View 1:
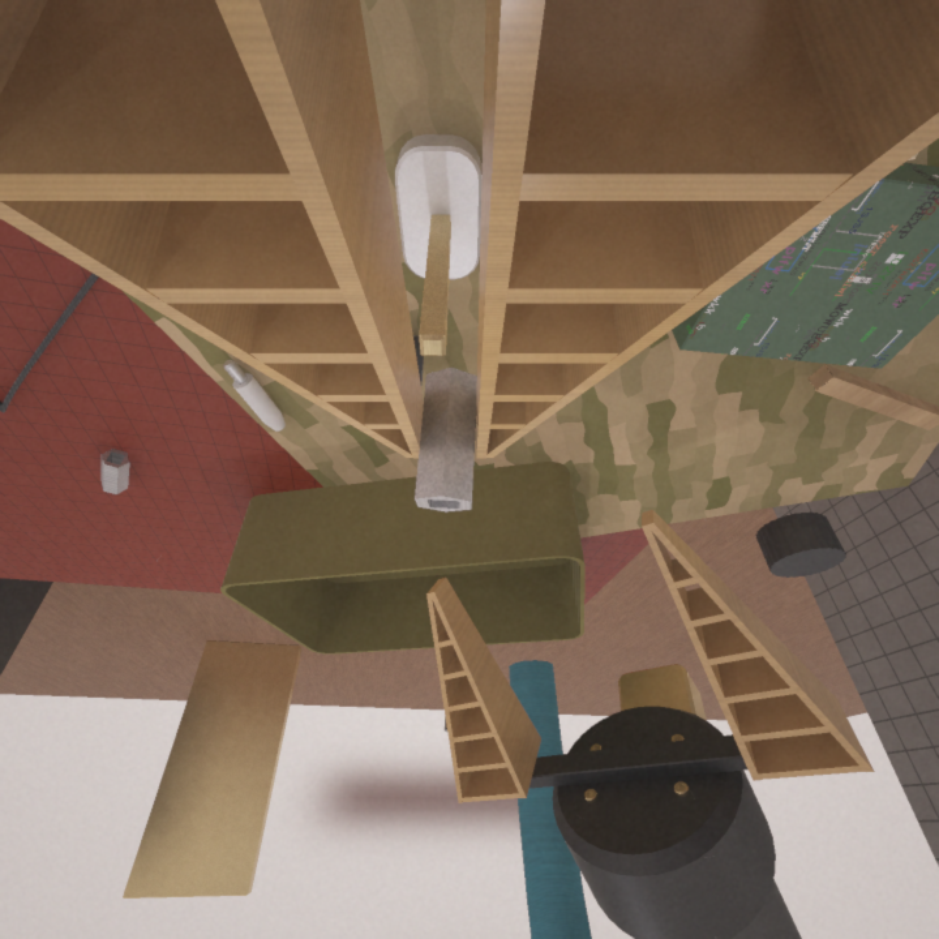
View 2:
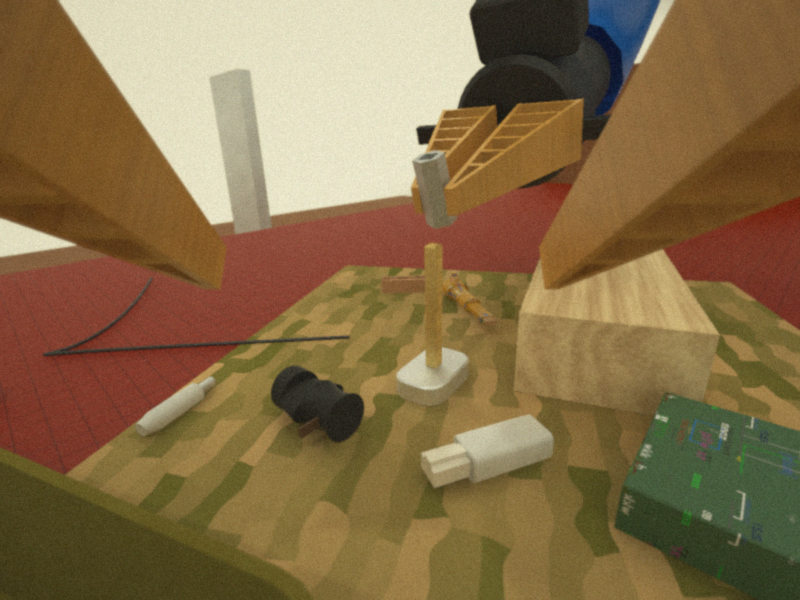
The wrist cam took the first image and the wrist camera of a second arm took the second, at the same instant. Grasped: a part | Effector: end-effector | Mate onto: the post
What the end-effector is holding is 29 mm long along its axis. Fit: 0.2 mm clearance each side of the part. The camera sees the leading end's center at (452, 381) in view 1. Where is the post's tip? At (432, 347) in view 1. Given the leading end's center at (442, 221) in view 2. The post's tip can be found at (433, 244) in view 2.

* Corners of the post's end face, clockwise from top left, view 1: (421, 339), (442, 339), (443, 356), (422, 356)
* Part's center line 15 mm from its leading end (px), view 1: (448, 441)
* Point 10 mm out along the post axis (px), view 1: (430, 375)
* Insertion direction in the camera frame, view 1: [0.00, -0.80, 0.60]
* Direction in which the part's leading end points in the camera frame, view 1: [0.05, -0.95, 0.32]
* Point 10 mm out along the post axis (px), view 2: (433, 222)
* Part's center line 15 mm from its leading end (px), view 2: (435, 190)
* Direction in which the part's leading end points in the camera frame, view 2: [0.25, 0.80, 0.55]
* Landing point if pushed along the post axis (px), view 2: (442, 246)
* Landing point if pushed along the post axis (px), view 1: (453, 351)
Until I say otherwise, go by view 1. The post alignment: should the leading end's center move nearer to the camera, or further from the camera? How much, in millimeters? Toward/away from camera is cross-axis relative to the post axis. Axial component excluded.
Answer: 1 mm nearer
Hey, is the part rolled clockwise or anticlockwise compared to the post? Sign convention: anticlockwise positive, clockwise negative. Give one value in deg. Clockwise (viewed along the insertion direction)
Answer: 0
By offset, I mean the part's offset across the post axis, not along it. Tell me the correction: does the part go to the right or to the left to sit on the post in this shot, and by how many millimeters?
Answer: To the left, 5 millimeters
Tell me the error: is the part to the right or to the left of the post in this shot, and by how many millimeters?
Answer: To the right, 5 millimeters
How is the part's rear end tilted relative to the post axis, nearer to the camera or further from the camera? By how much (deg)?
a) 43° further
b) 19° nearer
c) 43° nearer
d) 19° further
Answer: d
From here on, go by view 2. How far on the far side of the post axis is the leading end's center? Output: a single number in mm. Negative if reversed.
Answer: -3
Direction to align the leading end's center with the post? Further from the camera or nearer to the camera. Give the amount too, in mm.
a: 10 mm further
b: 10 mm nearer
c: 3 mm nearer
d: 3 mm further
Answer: d
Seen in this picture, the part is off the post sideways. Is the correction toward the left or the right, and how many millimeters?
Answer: Toward the left, 4 mm
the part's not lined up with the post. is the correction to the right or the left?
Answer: to the left
